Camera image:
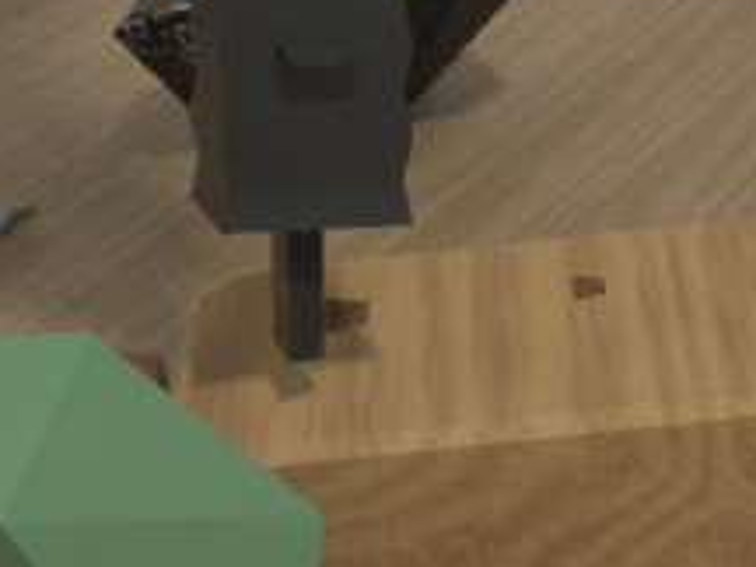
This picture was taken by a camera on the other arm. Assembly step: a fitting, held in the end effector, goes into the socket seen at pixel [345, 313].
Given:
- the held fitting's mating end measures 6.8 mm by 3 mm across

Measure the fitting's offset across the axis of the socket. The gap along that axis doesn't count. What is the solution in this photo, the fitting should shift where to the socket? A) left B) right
B
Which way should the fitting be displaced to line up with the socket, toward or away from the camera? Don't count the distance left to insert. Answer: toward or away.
away
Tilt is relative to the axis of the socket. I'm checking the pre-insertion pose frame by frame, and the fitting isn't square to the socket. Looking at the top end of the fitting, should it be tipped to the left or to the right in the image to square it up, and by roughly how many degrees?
To the left, about 8°
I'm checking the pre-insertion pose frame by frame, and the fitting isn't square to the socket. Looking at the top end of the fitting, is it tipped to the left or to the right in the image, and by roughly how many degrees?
To the right, about 8°
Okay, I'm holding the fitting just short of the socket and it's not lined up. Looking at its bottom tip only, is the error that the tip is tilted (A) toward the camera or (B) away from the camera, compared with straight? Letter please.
A
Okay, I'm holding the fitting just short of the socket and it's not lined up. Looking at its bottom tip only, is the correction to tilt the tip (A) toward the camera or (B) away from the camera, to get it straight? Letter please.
B
